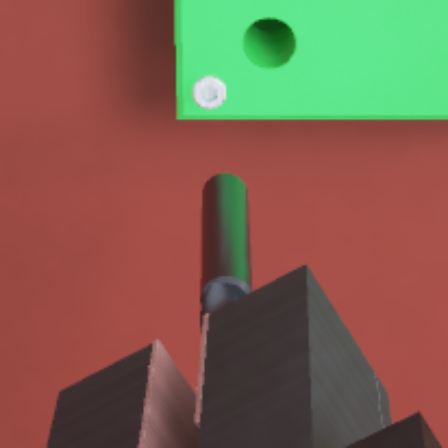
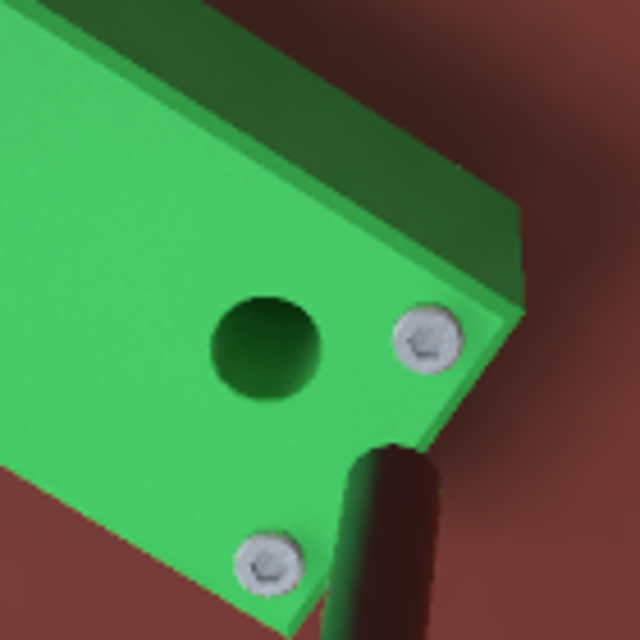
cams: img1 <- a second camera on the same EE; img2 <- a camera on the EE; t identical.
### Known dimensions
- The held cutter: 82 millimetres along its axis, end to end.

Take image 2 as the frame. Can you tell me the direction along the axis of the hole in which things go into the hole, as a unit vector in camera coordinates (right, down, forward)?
[0.03, -0.42, 0.91]
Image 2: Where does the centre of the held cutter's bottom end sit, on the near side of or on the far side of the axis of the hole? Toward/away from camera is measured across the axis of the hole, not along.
near side
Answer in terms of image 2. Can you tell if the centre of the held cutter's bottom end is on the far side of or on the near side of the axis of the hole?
near side
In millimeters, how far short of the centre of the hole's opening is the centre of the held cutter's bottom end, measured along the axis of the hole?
39.8 mm
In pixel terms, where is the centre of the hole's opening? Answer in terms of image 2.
(267, 349)
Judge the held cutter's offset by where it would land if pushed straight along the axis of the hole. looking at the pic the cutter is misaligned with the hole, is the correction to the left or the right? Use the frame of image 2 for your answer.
to the left
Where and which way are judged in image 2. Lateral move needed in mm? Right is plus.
-10.0 mm
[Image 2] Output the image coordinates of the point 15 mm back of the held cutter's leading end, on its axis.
(382, 572)
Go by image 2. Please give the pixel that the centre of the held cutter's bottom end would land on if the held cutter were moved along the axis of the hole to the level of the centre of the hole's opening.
(399, 295)
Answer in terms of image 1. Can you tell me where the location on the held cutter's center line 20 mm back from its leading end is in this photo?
(225, 248)
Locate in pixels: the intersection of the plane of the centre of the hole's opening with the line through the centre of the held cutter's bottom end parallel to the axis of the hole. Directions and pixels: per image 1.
(231, 99)
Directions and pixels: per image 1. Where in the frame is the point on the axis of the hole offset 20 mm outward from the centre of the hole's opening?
(268, 85)
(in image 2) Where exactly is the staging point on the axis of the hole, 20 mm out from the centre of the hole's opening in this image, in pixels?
(255, 442)
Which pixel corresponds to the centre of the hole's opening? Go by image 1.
(269, 44)
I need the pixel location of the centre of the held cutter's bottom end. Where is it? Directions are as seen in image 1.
(224, 192)
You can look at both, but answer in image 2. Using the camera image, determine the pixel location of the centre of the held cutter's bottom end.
(393, 486)
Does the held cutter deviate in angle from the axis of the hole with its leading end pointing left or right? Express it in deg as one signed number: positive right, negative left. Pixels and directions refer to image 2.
2
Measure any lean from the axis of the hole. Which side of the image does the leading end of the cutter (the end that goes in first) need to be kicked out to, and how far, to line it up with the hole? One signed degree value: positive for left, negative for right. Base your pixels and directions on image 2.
2°
